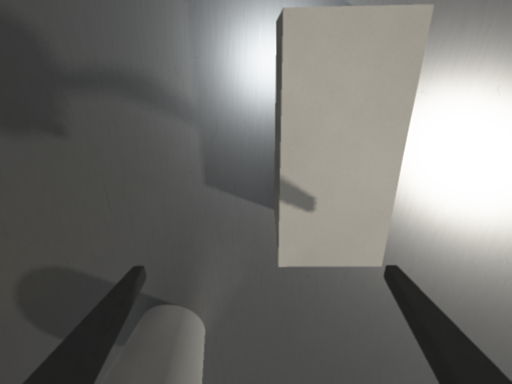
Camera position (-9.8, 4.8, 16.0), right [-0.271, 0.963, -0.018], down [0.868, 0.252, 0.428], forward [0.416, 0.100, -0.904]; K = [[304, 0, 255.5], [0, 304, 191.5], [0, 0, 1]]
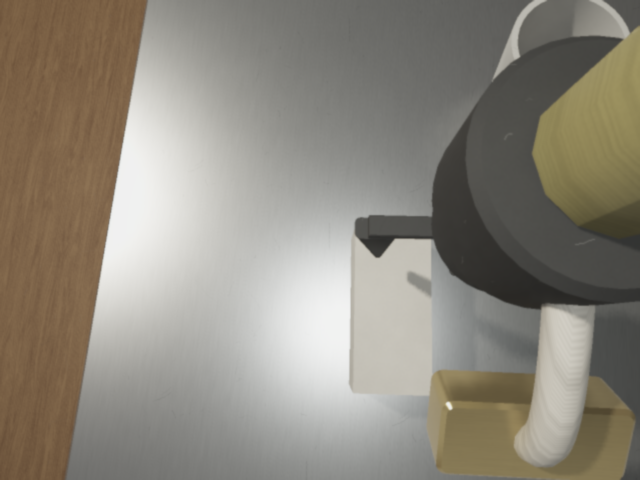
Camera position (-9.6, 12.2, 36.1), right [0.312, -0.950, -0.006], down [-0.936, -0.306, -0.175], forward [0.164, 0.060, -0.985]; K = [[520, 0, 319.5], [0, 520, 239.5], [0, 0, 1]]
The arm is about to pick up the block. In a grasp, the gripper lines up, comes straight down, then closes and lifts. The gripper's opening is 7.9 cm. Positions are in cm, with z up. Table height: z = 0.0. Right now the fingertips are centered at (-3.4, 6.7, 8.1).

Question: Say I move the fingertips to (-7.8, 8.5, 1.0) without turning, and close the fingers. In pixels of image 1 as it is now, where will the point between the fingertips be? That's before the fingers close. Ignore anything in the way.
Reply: (322, 114)

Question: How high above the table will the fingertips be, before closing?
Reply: 1.0 cm

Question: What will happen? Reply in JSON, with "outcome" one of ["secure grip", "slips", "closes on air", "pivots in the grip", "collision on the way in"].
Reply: {"outcome": "secure grip"}

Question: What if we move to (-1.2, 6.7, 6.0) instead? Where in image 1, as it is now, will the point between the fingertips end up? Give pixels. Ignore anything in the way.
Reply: (249, 277)

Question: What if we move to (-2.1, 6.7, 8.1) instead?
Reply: (254, 298)

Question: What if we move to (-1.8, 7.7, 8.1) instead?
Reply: (278, 311)
